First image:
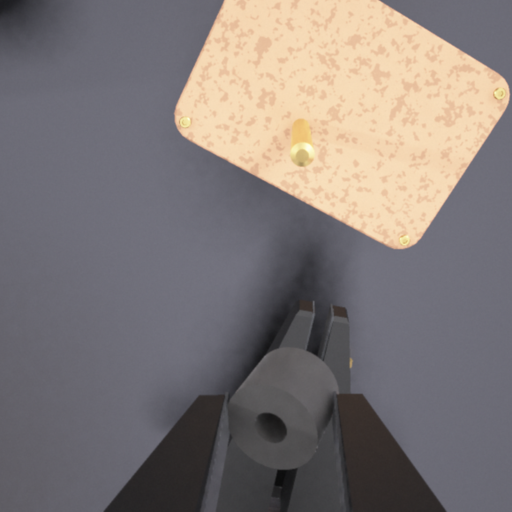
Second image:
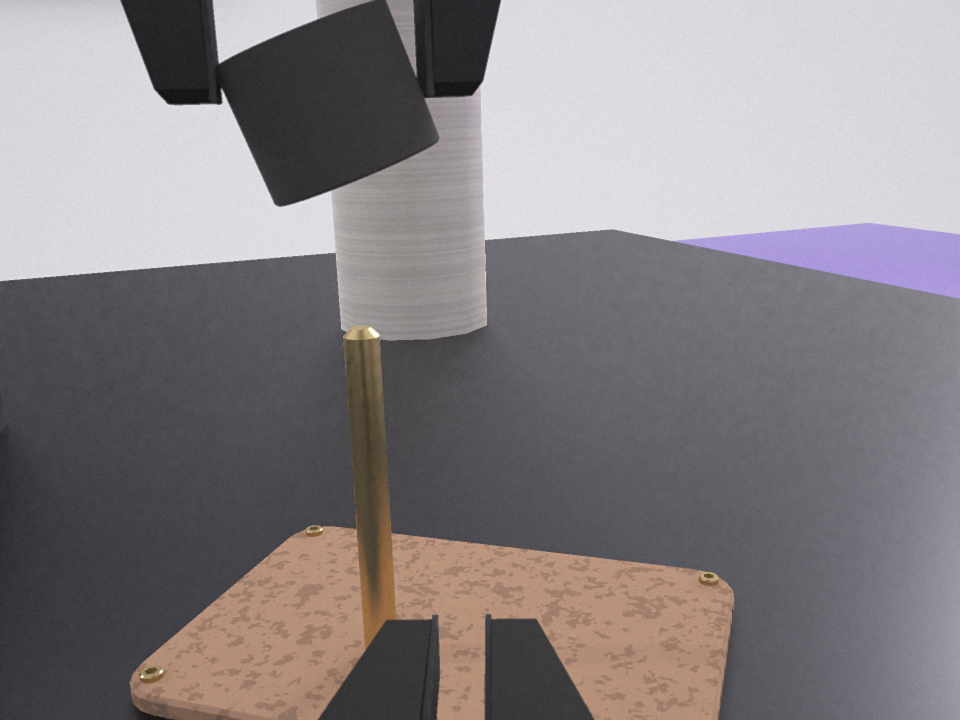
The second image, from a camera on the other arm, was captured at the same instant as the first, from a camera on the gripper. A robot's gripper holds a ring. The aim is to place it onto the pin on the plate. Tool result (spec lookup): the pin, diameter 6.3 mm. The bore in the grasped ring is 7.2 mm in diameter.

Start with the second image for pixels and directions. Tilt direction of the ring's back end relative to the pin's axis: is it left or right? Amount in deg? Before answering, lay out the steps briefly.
Leading end at (358, 173)
10 mm back along its center line: (322, 88)
If it were straight, that would be at (352, 82)
The difference has a component of 30.5 px left
At about 9.05 px/mm, that's 30.5 / 9.05 = 3.4 mm
Its back end leans asin(3.4 / 10) = 20° that way, so its leading end points right
Final answer: Left, 20 degrees
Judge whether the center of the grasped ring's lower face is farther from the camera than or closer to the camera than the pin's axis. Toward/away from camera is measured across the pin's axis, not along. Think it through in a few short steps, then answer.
Leading end at (358, 173), pin at (360, 327)
Gap along the axis ≈ 28.9 mm
Pushed straight on, it lands at (373, 412)
Its miss has a component of 83.5 px closer to the camera
Scale that way ≈ 1.72 px/mm
Offset = 83.5 / 1.72 = 48.5 mm
Final answer: Closer
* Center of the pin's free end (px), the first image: (302, 155)
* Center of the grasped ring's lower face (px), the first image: (296, 386)
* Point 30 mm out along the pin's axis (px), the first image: (303, 180)
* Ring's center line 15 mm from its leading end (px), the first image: (272, 424)
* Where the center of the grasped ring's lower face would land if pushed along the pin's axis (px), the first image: (297, 327)
